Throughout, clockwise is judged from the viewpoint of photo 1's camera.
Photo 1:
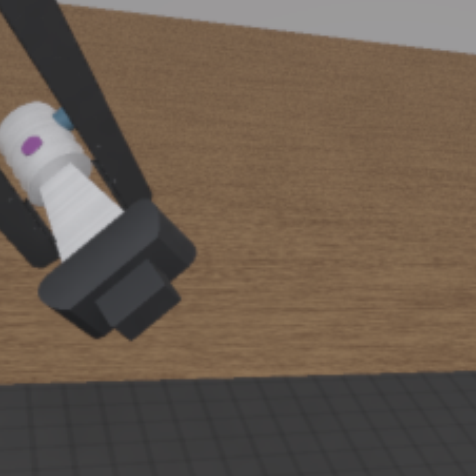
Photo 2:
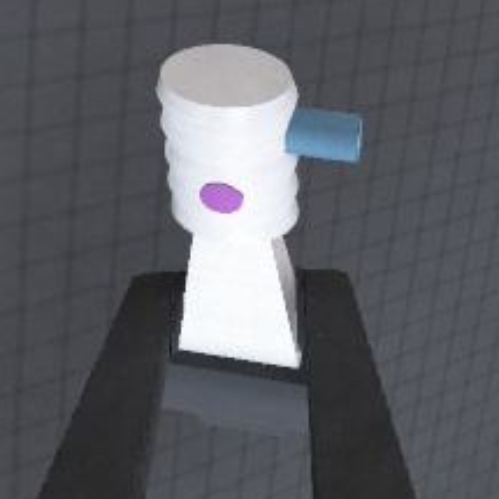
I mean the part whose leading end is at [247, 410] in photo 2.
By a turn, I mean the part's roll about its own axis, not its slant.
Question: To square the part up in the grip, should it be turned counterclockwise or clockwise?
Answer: clockwise
